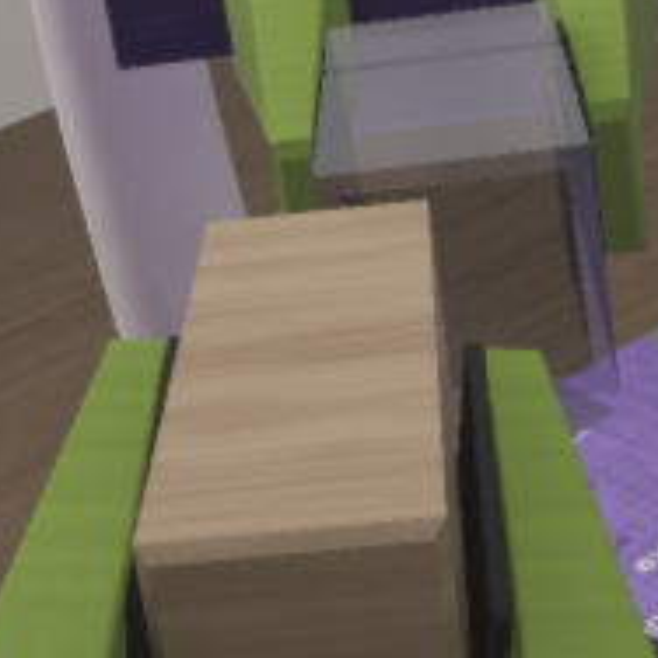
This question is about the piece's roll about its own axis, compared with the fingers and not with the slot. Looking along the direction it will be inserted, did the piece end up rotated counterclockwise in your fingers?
Yes

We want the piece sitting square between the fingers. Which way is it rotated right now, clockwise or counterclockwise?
Right now it's rotated counterclockwise, by 9°.

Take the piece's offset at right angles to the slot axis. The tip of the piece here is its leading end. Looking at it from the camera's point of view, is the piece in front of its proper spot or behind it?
behind

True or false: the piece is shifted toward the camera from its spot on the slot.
False

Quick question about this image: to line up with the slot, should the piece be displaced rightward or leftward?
It should be displaced rightward.

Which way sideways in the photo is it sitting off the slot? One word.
left
